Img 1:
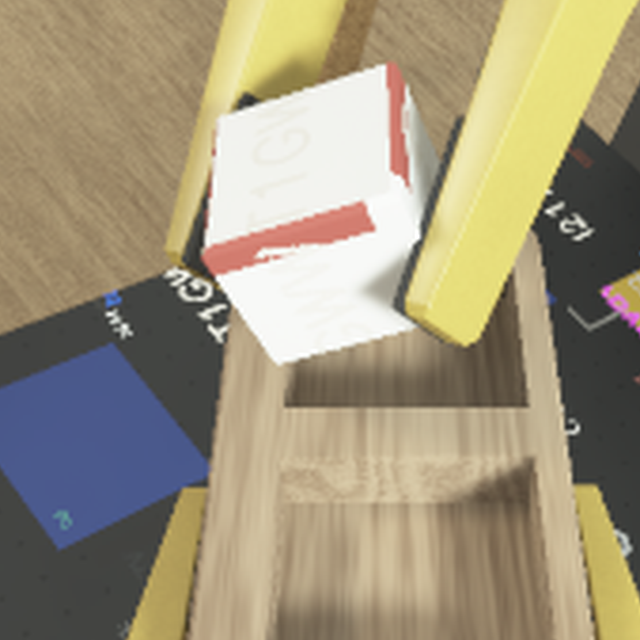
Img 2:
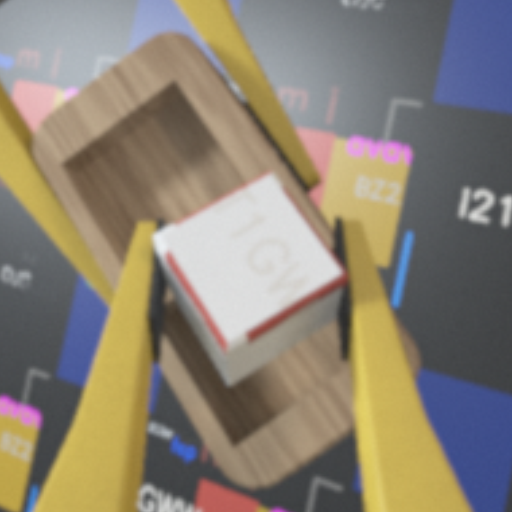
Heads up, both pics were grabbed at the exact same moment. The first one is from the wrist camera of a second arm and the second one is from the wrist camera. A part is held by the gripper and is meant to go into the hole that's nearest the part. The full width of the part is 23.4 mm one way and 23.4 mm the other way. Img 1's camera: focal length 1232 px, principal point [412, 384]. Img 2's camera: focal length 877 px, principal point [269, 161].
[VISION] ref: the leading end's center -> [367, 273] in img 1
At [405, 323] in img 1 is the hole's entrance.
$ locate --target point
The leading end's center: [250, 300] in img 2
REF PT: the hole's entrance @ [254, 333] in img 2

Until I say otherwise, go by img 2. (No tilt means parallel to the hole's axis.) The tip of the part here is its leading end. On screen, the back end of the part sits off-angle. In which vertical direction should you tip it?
Down
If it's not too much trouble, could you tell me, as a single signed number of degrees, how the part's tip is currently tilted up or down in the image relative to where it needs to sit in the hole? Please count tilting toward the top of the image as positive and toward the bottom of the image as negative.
-17°
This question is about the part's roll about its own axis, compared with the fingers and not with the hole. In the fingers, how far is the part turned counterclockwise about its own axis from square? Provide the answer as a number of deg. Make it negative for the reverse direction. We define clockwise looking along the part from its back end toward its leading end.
+32
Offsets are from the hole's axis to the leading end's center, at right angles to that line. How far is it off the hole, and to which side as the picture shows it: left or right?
2 mm to the right
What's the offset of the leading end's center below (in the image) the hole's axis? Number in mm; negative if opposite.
-6
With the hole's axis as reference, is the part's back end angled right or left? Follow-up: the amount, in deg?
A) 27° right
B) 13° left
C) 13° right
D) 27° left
C
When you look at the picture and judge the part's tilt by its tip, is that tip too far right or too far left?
The tip is too far left.
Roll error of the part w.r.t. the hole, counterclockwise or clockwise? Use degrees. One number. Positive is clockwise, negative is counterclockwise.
0
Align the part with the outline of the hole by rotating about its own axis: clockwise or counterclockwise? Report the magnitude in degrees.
0°
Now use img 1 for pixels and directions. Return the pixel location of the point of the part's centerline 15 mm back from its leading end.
[320, 191]
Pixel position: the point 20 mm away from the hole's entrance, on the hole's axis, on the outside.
[406, 203]
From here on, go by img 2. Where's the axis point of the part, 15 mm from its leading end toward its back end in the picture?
[250, 268]
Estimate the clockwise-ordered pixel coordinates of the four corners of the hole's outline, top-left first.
[151, 314], [274, 224], [364, 355], [233, 448]
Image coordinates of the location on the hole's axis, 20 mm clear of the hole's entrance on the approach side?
[227, 329]
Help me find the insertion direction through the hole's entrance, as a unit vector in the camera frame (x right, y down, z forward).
[0.22, 0.22, 0.95]
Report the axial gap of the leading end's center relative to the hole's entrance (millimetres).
12
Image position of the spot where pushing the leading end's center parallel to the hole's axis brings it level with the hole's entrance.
[264, 304]
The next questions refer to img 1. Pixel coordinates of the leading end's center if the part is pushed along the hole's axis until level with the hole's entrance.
[368, 341]
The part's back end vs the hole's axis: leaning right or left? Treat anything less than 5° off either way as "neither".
left
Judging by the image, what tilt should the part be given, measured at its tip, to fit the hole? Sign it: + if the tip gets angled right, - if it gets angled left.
-20°
